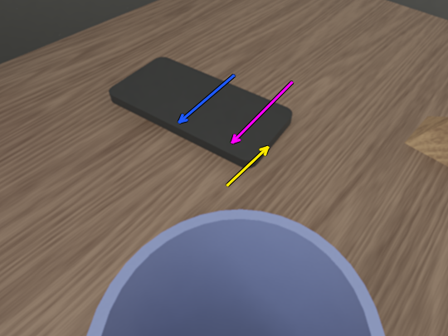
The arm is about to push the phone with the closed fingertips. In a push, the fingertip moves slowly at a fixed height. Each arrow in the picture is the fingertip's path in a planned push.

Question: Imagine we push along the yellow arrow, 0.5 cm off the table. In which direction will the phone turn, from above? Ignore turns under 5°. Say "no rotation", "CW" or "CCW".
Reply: CCW
